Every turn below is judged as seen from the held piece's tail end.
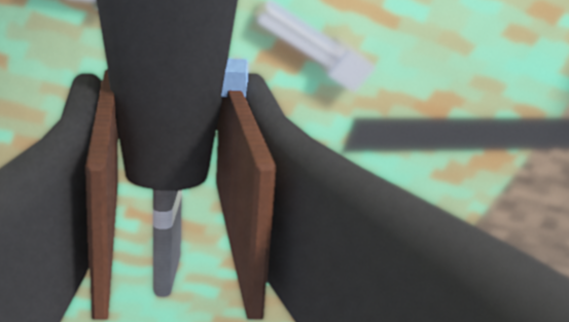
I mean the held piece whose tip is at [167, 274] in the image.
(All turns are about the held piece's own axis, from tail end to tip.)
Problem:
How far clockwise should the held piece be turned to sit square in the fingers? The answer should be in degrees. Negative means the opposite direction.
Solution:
-10.6
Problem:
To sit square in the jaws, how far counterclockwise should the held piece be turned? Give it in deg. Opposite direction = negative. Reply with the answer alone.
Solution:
10.6
